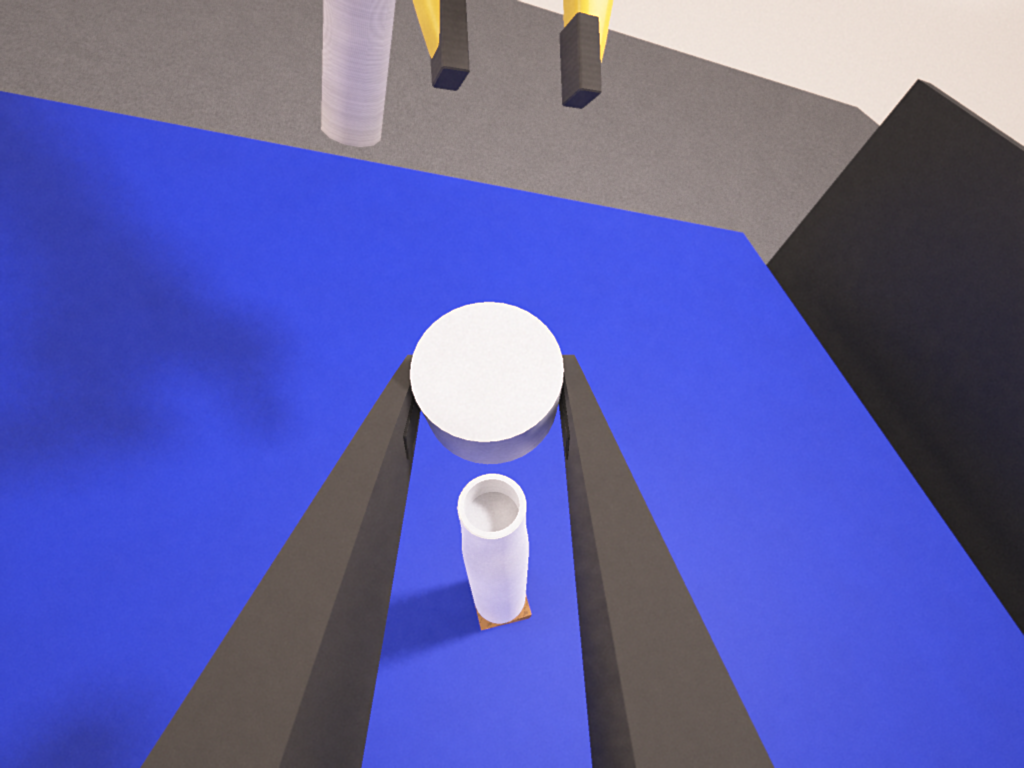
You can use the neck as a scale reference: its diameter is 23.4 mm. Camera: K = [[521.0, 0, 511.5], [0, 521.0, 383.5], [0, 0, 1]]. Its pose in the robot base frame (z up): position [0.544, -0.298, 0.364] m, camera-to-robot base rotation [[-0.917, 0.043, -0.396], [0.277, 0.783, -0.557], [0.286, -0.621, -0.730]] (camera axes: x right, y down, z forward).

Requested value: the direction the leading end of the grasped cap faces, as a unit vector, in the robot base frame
[-0.36, -0.20, -0.91]
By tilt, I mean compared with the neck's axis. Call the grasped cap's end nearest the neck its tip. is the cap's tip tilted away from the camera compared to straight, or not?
yes
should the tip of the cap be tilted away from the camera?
no
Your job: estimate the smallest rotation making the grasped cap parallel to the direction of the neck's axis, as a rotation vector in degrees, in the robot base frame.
[11, -4, -3]
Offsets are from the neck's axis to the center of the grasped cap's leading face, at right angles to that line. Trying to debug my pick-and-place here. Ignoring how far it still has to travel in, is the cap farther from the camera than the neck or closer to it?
Closer
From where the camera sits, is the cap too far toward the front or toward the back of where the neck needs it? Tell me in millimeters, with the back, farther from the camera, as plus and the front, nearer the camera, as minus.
-6.6 mm
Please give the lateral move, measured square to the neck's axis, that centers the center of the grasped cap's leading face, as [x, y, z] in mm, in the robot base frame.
[0.7, -6.8, -0.2]
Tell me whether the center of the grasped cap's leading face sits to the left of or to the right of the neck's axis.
Right
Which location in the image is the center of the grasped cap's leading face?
(491, 399)
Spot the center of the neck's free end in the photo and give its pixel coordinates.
(491, 504)
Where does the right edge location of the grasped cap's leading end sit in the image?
(557, 393)
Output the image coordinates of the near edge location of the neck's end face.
(494, 536)
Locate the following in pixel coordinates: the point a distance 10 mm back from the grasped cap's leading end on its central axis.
(488, 381)
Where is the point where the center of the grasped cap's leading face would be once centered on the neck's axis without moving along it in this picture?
(480, 376)
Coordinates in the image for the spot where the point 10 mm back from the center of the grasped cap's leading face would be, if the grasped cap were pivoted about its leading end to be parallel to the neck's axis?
(489, 372)
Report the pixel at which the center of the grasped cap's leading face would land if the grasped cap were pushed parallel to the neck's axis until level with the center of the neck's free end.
(499, 522)
